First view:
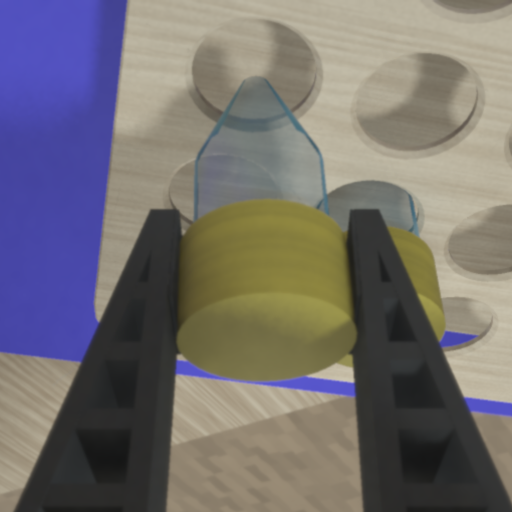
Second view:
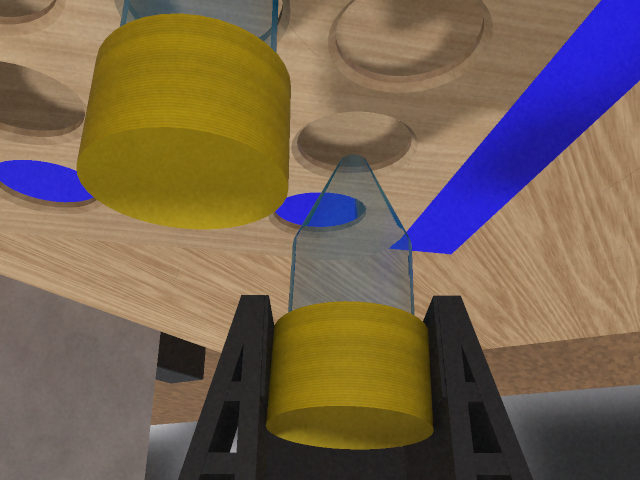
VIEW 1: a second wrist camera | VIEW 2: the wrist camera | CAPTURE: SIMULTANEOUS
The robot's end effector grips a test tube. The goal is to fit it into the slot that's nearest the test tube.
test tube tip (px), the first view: (255, 87)
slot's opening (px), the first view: (254, 78)
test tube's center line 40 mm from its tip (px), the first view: (264, 288)
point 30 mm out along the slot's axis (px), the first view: (252, 201)
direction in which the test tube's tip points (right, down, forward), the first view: [-0.04, -0.83, 0.56]
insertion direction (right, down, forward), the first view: [0.00, -0.75, 0.66]
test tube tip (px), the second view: (353, 163)
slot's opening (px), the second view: (354, 149)
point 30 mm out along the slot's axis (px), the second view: (358, 303)
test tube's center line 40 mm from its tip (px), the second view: (349, 373)
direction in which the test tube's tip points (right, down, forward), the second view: [0.04, -0.86, 0.52]
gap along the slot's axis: 2.9 mm
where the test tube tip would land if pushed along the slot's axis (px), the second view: (353, 149)
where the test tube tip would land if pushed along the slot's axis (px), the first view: (255, 77)

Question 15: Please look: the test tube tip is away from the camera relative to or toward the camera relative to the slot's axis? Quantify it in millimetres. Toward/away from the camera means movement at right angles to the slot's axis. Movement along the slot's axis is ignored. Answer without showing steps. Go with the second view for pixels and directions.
away, 0.2 mm

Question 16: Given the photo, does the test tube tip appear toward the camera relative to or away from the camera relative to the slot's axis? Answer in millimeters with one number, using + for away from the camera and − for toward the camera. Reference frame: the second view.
0.2

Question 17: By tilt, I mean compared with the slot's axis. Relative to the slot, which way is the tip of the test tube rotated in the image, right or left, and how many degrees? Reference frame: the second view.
Right, 2 degrees

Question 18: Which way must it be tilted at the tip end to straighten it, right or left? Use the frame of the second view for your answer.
left

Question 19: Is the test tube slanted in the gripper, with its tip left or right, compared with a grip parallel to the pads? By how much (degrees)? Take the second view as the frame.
right, 2°

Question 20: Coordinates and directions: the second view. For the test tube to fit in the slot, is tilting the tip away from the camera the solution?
No

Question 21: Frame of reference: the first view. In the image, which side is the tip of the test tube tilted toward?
Left

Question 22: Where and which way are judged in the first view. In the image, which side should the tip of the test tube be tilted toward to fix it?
Right
